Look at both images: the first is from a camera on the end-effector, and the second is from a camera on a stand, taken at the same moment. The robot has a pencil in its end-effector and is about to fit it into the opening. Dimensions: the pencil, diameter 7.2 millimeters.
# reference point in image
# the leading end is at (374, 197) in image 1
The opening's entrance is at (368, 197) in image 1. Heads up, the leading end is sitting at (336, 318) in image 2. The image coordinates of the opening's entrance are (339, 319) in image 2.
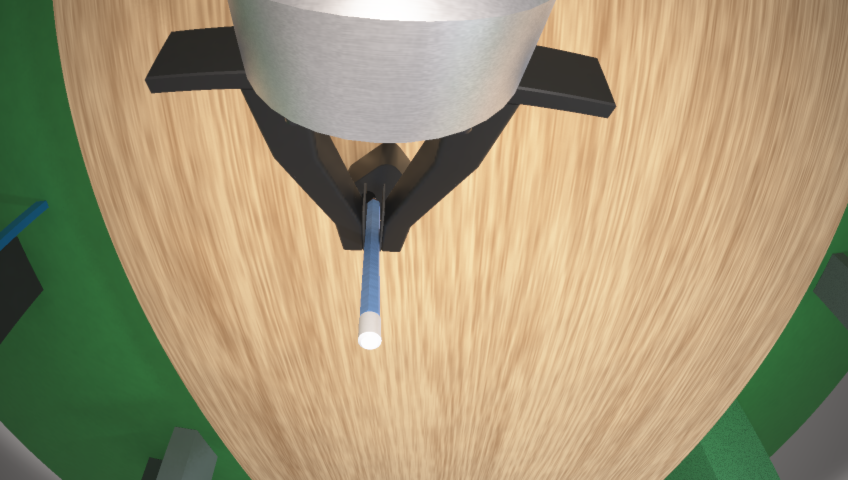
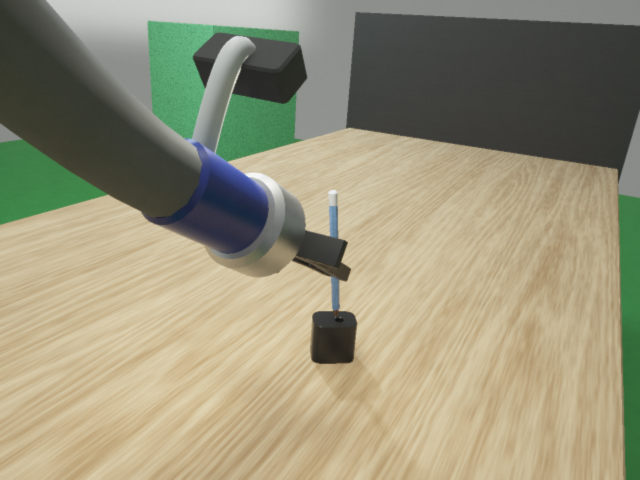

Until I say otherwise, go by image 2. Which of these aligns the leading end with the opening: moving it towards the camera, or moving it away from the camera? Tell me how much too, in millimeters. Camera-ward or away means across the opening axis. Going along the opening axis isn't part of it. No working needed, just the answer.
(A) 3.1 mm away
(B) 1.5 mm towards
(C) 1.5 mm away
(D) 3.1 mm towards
B

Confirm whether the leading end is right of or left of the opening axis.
Left

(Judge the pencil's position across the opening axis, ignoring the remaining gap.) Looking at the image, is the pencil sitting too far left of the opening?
Yes

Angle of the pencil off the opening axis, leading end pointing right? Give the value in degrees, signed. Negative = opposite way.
5

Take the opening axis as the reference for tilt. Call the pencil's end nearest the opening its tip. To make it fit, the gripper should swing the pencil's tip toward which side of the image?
Left

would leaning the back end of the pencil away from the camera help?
yes

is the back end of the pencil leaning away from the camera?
no
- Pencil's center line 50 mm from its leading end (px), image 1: (372, 236)
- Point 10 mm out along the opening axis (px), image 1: (366, 205)
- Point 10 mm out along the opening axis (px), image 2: (340, 310)
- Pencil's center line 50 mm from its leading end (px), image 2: (334, 270)
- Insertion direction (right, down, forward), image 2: [-0.06, 0.93, 0.37]
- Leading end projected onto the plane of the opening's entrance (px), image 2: (336, 318)
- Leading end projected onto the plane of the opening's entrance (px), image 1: (374, 197)

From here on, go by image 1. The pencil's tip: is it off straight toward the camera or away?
Away, by 7°.

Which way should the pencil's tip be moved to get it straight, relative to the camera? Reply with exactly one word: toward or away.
toward
